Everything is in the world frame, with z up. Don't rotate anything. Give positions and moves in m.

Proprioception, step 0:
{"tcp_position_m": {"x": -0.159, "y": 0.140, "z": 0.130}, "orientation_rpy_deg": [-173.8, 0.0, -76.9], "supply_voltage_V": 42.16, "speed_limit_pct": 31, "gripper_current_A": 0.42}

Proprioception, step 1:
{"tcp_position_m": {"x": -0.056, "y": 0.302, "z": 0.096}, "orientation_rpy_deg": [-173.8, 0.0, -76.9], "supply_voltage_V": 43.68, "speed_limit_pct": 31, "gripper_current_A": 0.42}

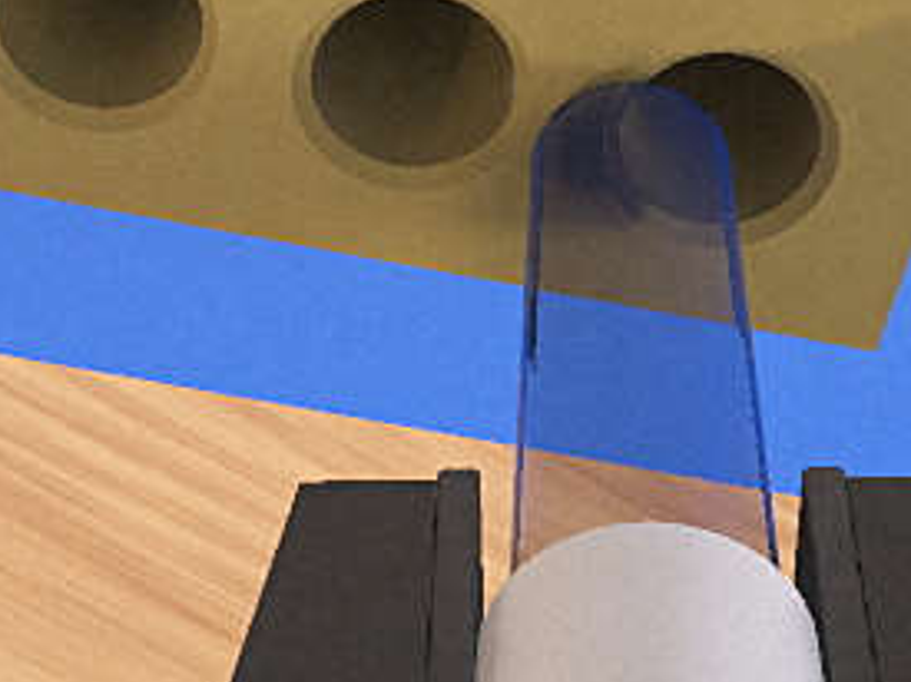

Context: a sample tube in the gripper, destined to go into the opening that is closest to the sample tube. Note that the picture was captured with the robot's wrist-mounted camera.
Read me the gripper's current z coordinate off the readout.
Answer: 0.096

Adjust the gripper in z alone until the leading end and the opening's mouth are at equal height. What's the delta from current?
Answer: {"x": 0.000, "y": 0.000, "z": -0.001}

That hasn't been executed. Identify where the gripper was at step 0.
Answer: {"x": -0.159, "y": 0.140, "z": 0.130}
